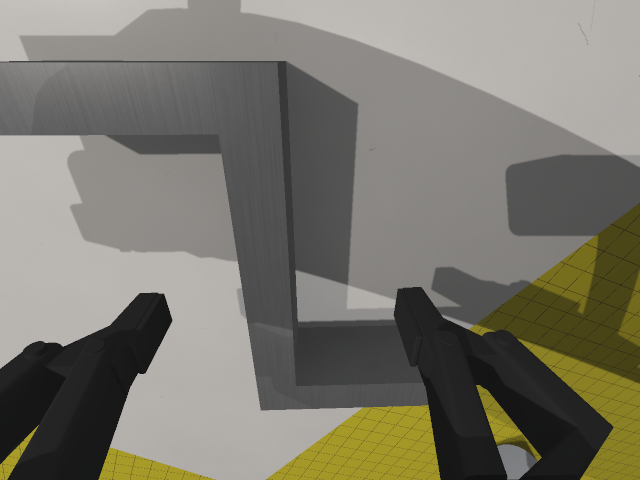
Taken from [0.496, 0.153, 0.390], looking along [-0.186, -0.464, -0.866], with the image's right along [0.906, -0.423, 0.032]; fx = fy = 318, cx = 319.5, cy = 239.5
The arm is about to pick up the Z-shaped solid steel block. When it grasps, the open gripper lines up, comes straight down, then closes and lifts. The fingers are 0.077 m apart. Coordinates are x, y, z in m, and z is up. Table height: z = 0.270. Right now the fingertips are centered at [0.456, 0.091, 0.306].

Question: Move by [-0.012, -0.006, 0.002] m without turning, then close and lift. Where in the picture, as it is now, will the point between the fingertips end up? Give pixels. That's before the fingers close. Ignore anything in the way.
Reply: [260, 332]

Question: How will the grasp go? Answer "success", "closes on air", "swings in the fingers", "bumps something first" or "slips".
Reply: closes on air

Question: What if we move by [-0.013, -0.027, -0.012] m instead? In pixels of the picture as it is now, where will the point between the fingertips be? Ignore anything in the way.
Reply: [289, 338]

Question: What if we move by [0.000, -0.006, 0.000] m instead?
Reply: [291, 316]

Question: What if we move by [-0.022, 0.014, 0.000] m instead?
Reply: [204, 298]

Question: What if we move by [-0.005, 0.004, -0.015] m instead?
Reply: [267, 274]

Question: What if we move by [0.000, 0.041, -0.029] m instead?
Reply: [234, 171]

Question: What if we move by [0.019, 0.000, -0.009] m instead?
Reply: [332, 267]
